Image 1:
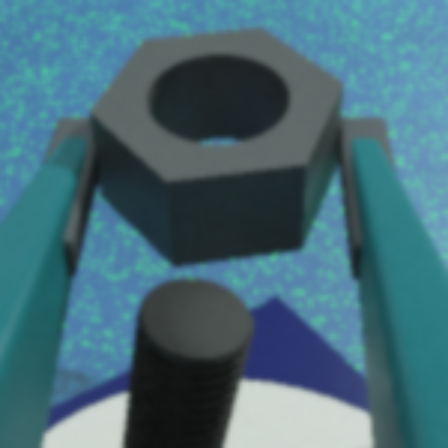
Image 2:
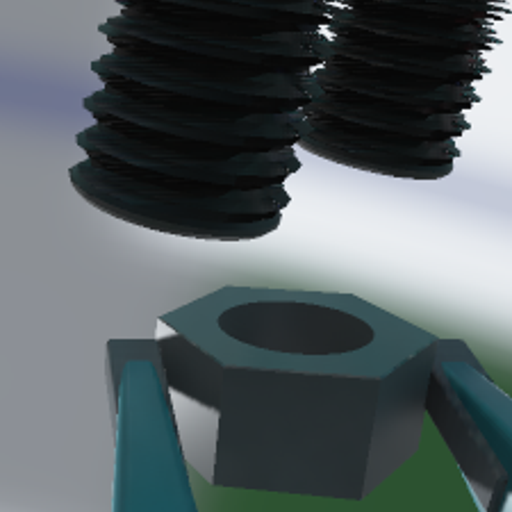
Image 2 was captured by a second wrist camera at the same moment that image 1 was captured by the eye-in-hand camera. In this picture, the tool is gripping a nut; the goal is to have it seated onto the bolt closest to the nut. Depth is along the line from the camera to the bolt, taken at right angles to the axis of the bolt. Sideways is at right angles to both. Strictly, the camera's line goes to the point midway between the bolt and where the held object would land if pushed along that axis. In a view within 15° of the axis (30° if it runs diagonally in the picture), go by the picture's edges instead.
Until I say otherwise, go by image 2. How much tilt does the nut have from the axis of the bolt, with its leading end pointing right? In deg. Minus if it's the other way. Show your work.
Leading end at [294, 326]
20 mm back along its center line: [280, 435]
If it were straight, that would be at [260, 430]
The difference has a component of 20.9 px right
At about 6.05 px/mm, that's 20.9 / 6.05 = 3.5 mm
Its back end leans asin(3.5 / 20) = 10° that way, so its leading end points left
Answer: -10

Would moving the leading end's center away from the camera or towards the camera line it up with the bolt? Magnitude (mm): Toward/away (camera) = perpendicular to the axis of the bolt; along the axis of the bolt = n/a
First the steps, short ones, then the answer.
Image 2: leading end at [294, 326], bolt at [368, 155]
Image 1: leading end at [220, 183], bolt at [196, 316]
Let g be the gap along the axis, d the offset away from image 2's camera, and s the offset to the right in image 2
s ≈ -2.4 mm
In image 2 it looks 28.8 mm out along the axis: 0.98 g - 0.2 d = 28.8
In image 1 it looks 24.7 mm out along the axis: 0.68 g + 0.66 d - 0.31 s = 24.7
Solving: g = 30.4 mm, d = 5.0 mm
Answer: towards, 5.0 mm

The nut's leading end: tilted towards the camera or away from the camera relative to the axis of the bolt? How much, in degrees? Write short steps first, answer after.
Leading end at [294, 326]
20 mm back along its center line: [280, 435]
If it were straight, that would be at [260, 430]
The difference has a component of 0.5 px towards the camera
At about 2.61 px/mm, that's 0.5 / 2.61 = 0.2 mm
Its back end leans asin(0.2 / 20) = 1° that way, so its leading end points away from the camera
Answer: away, 1°
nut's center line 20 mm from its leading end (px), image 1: [218, 98]
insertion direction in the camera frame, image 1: [-0.16, 0.84, 0.52]
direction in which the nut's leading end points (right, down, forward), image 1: [-0.01, 0.81, 0.58]
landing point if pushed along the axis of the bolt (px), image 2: [353, 144]
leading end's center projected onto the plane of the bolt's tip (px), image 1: [200, 297]
